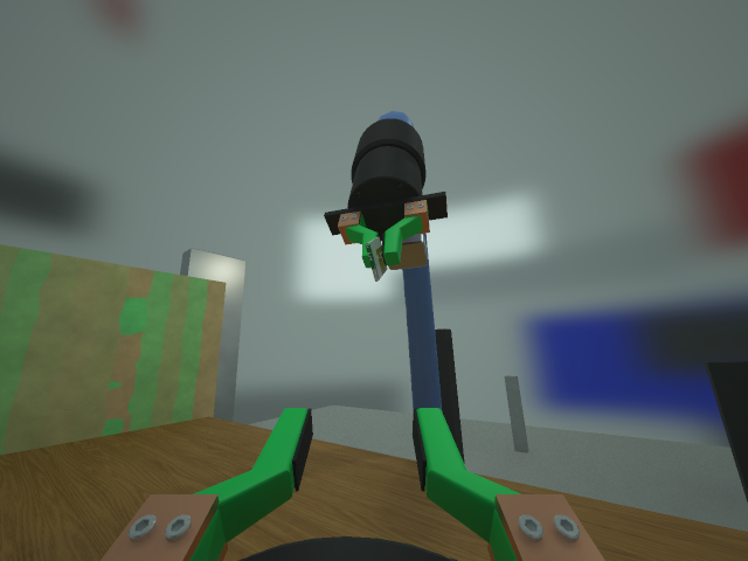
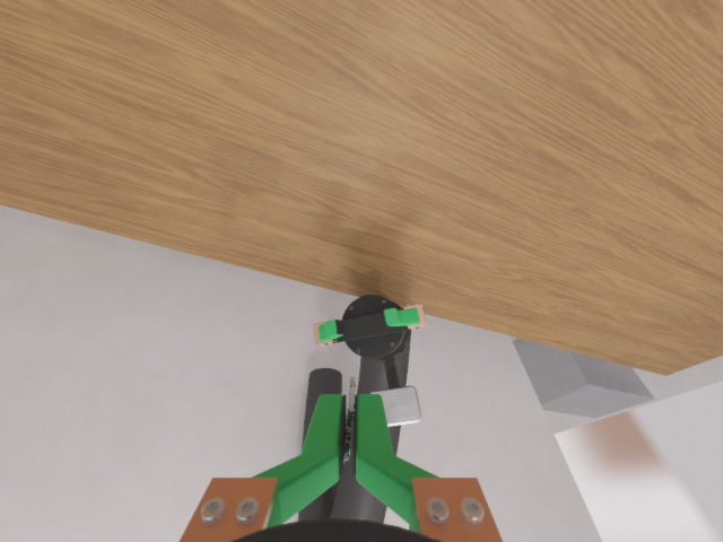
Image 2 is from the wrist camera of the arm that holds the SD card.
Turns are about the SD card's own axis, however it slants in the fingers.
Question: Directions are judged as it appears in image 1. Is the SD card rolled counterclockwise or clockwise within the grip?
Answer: Counterclockwise

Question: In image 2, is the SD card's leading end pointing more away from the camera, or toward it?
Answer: Away

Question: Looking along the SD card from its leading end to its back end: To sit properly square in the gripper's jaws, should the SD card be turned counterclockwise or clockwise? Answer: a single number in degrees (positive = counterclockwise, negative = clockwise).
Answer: -5.7

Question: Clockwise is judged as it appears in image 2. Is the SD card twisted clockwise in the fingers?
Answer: Yes

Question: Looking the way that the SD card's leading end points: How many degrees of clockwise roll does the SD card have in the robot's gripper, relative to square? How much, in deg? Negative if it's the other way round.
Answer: 5.7
